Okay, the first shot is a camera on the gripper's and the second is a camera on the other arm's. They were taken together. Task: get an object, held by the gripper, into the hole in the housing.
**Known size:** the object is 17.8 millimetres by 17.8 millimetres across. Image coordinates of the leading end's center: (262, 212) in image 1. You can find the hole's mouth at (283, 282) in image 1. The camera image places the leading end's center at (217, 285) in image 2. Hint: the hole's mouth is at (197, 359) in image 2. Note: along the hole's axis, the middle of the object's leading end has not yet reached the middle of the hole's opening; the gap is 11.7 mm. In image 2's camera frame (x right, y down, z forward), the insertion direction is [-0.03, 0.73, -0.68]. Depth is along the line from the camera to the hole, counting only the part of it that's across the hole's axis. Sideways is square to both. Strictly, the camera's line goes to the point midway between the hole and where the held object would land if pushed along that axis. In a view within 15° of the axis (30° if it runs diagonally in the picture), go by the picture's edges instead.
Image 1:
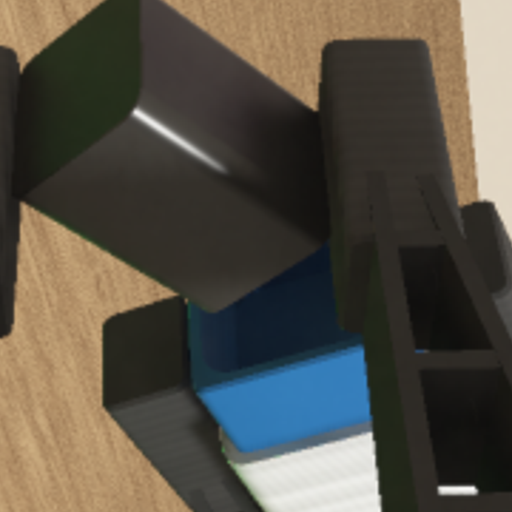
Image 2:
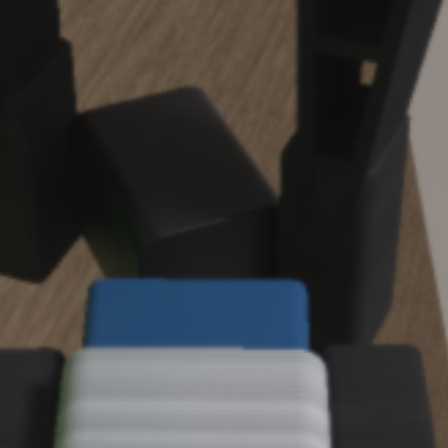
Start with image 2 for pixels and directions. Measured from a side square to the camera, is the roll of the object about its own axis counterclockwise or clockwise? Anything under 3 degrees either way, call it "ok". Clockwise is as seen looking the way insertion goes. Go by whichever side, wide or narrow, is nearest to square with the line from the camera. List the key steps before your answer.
Across its leading end, its midline runs from (141, 306) to (291, 265)
Square to the camera, that would run from (149, 328) to (286, 242)
So it's rolled about 23° counterclockwise
Answer: counterclockwise

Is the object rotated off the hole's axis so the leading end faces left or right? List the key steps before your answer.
Leading end at (217, 285)
20 mm back along its center line: (155, 185)
If it were straight, that would be at (219, 179)
The difference has a component of 63.7 px left
At about 8.38 px/mm, that's 63.7 / 8.38 = 7.6 mm
Its back end leans asin(7.6 / 20) = 22° that way, so its leading end points right
Answer: right

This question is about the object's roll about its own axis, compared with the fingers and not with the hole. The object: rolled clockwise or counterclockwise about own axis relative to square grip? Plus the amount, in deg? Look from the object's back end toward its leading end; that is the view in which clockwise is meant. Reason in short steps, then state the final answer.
Across its leading end, its midline runs from (141, 306) to (291, 265)
Square in the fingers, that would run from (142, 306) to (291, 265)
So it's rolled about 1° counterclockwise
Answer: counterclockwise, 1 degree

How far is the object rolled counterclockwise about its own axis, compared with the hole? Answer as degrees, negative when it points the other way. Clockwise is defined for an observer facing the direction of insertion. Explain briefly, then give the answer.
Across its leading end, its midline runs from (141, 306) to (291, 265)
Matched to the hole, that would run from (141, 305) to (291, 266)
So it's rolled about 1° clockwise
Answer: -1
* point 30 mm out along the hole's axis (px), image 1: (172, 94)
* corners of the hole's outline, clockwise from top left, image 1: (195, 239), (360, 189), (381, 330), (203, 379)
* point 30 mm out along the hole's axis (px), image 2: (201, 190)
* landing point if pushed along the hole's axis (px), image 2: (216, 356)
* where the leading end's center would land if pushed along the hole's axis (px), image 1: (302, 280)
